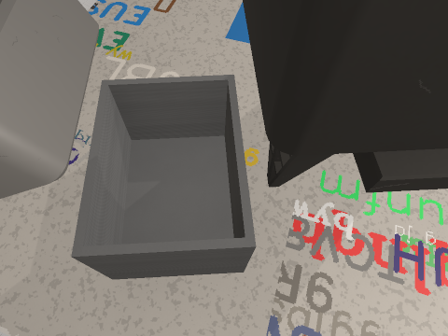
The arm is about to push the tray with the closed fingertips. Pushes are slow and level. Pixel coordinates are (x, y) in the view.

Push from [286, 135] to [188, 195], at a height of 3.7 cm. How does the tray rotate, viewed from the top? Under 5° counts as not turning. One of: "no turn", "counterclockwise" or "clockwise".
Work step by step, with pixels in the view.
In the view, it goes mostly left.
The center of mass is at [174, 181]. Projected to the push's height, it's at [171, 169].
The push's line passes below the center of mass.
Pushing left, below the center of mass, turns it clockwise.
Answer: clockwise
